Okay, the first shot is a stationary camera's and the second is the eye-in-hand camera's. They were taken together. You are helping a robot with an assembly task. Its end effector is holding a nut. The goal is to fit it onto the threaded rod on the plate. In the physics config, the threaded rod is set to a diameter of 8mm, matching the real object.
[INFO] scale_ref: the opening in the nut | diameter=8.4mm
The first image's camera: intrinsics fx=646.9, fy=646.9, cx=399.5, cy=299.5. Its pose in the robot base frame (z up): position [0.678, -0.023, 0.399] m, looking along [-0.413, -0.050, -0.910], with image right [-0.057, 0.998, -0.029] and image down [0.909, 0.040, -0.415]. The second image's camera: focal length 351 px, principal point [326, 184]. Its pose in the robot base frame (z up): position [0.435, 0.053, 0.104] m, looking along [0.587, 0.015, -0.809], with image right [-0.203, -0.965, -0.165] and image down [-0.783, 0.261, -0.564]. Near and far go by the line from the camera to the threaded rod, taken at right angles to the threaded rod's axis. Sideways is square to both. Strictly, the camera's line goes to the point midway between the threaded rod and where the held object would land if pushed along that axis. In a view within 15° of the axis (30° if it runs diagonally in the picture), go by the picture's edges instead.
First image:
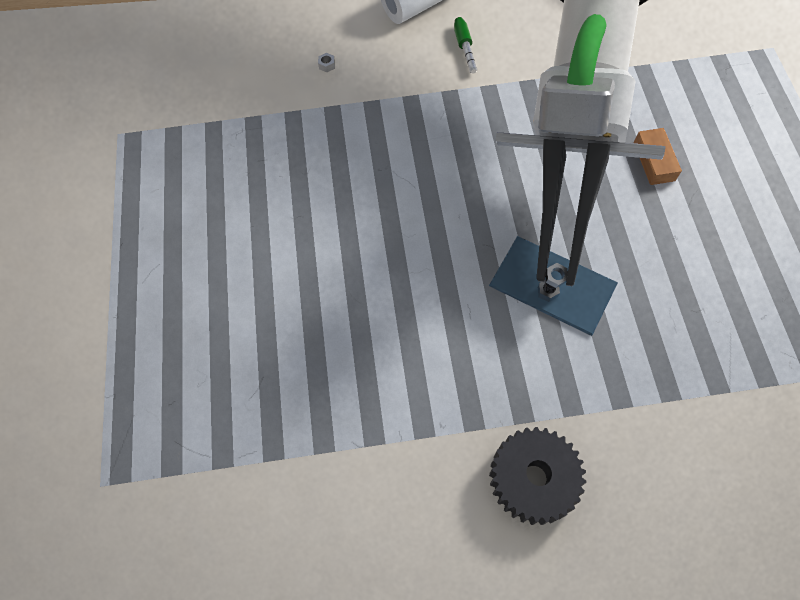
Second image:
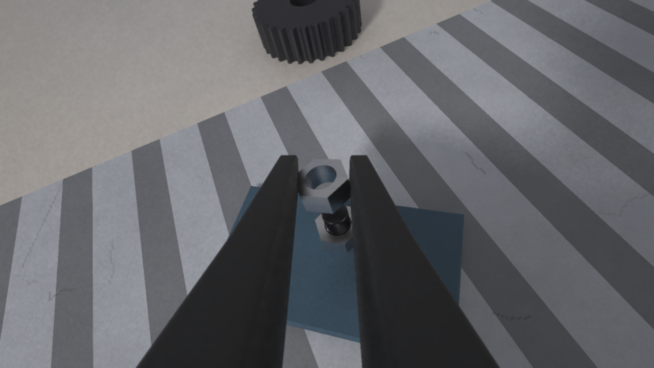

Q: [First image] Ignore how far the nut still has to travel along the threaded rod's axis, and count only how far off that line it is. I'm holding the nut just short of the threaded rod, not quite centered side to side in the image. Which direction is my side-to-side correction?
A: Leftward.
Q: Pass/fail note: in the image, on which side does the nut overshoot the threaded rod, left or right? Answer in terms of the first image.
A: Right
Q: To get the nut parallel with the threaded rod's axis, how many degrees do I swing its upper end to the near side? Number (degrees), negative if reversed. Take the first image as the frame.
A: -6
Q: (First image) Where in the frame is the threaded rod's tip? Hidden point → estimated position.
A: [551, 283]
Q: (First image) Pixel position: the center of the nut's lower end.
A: [555, 277]
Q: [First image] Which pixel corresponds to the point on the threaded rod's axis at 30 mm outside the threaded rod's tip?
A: [560, 261]
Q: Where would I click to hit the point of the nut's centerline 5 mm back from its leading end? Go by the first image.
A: [557, 274]
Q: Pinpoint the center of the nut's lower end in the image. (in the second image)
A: [326, 193]
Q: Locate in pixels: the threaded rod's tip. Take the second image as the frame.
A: [334, 212]
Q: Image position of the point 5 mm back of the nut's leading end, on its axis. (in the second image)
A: [322, 181]
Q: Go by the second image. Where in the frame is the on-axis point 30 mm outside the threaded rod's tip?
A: [314, 144]
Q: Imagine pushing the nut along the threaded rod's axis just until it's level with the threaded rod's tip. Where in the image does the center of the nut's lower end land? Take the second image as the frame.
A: [332, 211]
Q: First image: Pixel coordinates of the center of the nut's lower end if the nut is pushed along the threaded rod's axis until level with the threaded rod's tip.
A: [552, 283]
